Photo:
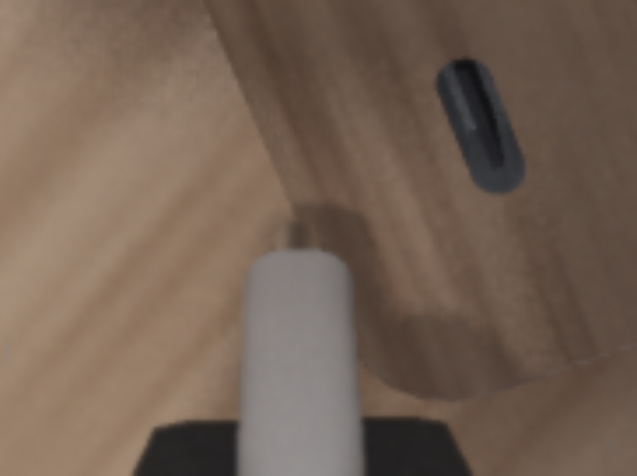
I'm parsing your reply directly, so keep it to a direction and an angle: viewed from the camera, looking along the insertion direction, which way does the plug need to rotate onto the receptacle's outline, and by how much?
counterclockwise 20°
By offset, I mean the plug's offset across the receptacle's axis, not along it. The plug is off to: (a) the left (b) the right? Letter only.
a
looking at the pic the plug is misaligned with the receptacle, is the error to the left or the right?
to the left
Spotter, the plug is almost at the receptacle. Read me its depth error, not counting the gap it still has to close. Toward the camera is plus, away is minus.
-5.4 mm
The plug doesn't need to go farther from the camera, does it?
No, it doesn't.
